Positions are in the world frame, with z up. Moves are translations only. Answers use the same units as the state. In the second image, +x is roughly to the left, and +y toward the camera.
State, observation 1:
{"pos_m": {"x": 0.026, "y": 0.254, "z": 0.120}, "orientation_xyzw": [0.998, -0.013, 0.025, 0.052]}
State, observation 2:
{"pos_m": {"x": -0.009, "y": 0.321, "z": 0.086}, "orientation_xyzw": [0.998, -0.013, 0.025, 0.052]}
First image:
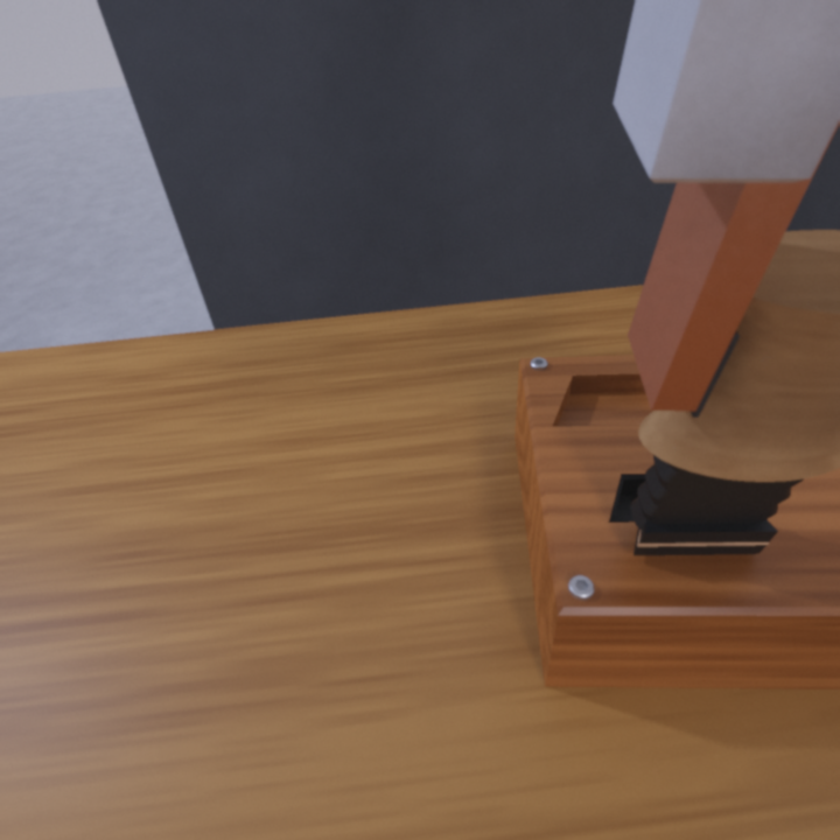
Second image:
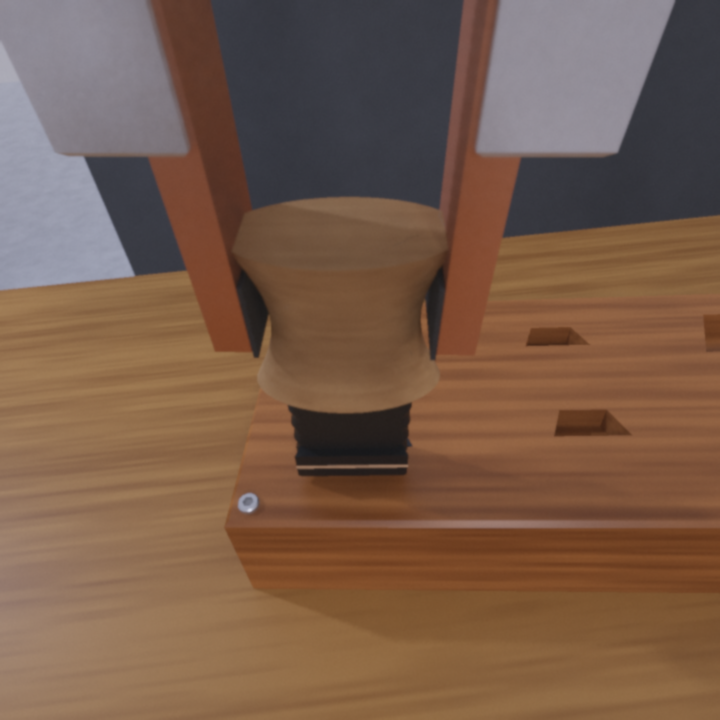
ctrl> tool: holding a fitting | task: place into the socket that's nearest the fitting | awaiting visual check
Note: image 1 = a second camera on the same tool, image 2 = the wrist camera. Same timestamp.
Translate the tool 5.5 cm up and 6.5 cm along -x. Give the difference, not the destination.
{"x": -0.065, "y": 0.000, "z": 0.055}
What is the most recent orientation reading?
[0.998, -0.013, 0.025, 0.052]
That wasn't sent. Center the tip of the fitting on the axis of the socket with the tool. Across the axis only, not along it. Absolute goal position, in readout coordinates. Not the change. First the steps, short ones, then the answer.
Now at {"x": -0.009, "y": 0.321, "z": 0.086}
Move by {"x": 0.000, "y": -0.012, "z": 0.000}
x: -0.009 + 0.000 = -0.009
y: 0.321 - 0.012 = 0.309
z: 0.086 + 0.000 = 0.086
Answer: {"x": -0.009, "y": 0.309, "z": 0.086}
